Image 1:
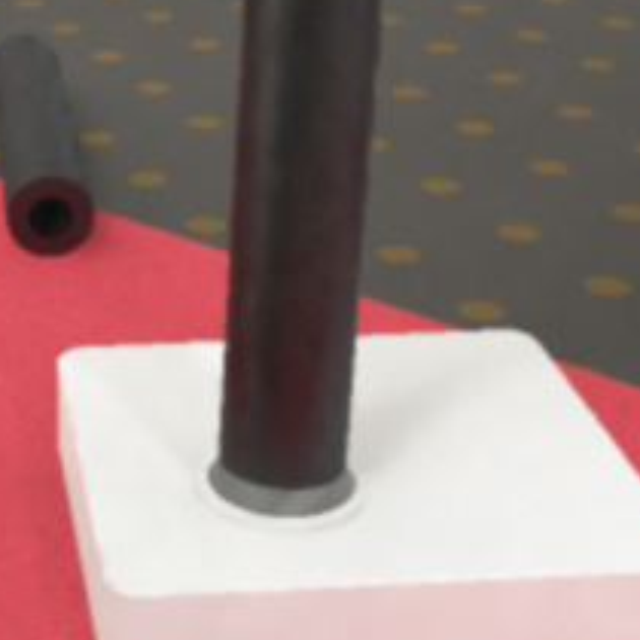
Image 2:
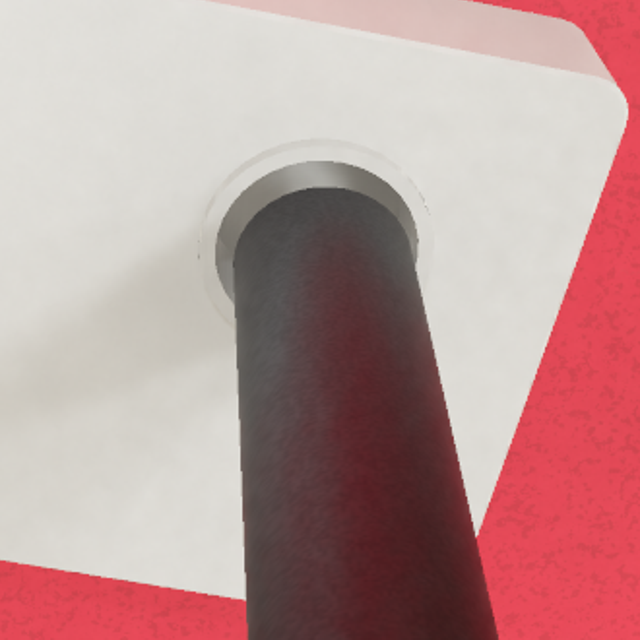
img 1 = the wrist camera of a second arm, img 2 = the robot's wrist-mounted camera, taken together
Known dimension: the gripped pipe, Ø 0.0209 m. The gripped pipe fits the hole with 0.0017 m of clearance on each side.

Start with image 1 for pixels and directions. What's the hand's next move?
Swing the gripped pipe's rear end 2° closer to the camera, pivoting on its tip. Then slide it straight in.
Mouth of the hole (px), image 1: x=281, y=478
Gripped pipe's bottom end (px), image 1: x=281, y=458
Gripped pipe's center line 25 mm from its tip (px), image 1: x=291, y=318
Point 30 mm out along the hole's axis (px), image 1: x=288, y=313
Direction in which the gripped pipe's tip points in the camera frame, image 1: [-0.01, 0.95, 0.32]
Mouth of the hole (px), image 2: x=316, y=251
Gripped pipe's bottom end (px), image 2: x=322, y=265
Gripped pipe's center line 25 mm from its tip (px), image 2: x=338, y=390
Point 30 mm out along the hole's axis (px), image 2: x=345, y=394
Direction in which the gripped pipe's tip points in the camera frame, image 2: [0.03, -0.44, 0.90]
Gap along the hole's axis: 4.1 mm
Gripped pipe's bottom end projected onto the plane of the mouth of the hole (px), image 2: x=319, y=248
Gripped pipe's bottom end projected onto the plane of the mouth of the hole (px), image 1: x=280, y=480
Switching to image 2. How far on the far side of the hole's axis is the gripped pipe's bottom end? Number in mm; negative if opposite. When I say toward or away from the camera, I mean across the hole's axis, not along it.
-0.4
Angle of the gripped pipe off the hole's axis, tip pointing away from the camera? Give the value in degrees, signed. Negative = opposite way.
-1
